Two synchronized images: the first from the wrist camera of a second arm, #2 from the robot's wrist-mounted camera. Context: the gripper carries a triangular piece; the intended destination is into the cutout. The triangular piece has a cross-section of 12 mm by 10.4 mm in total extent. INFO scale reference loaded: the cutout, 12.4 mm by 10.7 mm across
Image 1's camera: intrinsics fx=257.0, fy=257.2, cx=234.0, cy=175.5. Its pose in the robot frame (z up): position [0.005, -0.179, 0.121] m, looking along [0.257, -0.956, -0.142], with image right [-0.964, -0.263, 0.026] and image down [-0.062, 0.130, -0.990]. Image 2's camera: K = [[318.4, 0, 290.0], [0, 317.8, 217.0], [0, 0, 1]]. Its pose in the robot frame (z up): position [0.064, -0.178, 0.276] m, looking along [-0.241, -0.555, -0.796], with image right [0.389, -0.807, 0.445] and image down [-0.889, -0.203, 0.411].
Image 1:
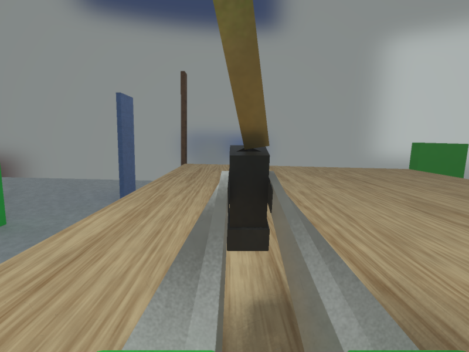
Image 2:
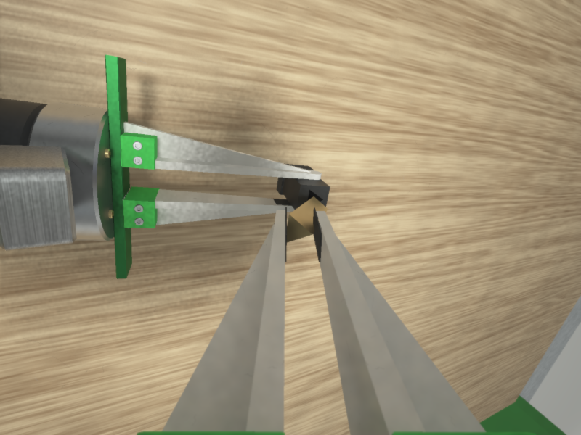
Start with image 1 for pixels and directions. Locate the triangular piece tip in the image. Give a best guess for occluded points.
x=256, y=143
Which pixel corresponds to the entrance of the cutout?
x=248, y=149
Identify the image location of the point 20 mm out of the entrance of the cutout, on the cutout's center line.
x=249, y=107
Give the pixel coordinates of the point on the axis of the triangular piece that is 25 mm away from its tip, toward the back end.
x=249, y=97
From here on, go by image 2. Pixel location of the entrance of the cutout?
x=313, y=199
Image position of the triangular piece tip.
x=317, y=206
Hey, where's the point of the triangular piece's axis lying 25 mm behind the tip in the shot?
x=312, y=211
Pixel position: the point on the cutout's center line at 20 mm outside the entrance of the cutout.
x=324, y=210
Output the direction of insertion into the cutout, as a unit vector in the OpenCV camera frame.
[-0.26, -0.39, 0.88]
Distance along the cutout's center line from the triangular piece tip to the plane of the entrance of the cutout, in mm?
2.7 mm
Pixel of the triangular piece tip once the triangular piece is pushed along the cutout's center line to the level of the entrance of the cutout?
x=315, y=205
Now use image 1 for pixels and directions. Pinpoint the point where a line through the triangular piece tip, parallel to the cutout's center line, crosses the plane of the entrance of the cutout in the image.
x=256, y=148
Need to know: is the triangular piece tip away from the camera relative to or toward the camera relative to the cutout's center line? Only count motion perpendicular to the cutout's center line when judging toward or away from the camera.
Away
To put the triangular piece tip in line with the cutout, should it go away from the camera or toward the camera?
Toward
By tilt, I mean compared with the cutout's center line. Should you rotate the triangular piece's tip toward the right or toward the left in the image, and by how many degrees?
Toward the left, 8.7°
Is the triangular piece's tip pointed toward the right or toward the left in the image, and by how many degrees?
Toward the right, 8.7°
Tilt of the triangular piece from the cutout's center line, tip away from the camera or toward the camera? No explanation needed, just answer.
Away
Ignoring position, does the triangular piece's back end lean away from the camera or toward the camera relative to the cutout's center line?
Toward
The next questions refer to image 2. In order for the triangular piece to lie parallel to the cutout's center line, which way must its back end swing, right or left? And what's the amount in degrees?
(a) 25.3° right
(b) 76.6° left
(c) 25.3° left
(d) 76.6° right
a
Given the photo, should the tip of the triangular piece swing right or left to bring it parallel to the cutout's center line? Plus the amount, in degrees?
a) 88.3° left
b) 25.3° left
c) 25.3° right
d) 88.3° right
b
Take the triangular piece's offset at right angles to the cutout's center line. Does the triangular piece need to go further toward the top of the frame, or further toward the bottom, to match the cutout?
Further toward the top
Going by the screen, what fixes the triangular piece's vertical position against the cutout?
Bring it higher
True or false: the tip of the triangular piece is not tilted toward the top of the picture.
True
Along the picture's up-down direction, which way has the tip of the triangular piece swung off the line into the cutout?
Downward
